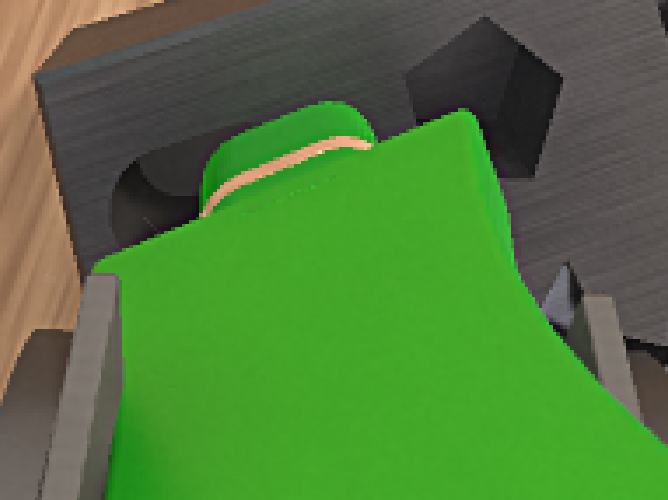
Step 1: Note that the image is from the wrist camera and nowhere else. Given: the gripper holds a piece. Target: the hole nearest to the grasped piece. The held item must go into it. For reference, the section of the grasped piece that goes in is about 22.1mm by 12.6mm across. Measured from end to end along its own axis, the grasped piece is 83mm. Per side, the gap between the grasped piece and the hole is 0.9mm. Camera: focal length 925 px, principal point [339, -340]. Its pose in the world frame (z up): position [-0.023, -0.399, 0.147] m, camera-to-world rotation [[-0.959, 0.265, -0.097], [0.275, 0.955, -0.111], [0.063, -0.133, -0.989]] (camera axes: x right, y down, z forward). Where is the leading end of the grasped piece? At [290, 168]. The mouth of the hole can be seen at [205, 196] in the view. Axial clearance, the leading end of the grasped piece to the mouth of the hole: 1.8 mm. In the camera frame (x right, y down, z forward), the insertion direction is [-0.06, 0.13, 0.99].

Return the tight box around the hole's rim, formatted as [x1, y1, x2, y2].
[110, 123, 299, 271]

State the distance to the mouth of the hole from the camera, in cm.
13.4 cm

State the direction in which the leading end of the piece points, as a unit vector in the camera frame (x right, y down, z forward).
[-0.13, 0.16, 0.98]

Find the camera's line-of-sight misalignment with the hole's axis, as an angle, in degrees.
23 deg

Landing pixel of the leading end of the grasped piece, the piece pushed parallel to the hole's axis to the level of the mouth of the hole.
[290, 162]

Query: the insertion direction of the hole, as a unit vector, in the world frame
[0.00, 0.00, -1.00]

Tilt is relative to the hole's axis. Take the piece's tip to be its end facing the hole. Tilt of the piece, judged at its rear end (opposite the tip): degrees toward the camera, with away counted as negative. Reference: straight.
2°

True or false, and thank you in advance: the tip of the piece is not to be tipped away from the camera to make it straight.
True

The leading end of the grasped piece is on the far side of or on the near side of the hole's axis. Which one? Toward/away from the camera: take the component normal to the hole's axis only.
Near side

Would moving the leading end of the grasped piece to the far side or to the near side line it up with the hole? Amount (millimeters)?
Far side, 4.5 mm

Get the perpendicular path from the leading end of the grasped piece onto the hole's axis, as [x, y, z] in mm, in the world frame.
[11.0, 0.7, 0.0]

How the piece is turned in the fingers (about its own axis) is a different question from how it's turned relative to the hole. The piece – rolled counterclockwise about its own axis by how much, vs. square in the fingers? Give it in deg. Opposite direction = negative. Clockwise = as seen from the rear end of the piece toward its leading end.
23

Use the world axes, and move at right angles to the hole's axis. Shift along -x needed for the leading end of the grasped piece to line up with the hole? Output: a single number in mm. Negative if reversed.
-11.0

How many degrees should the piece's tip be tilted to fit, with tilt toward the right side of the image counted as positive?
4°

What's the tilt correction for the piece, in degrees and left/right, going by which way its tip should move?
4° right

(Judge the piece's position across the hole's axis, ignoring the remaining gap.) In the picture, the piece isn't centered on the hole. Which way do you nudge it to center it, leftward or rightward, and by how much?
Leftward, 10.1 mm

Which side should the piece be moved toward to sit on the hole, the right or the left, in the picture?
left

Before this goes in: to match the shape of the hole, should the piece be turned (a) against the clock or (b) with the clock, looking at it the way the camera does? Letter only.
b
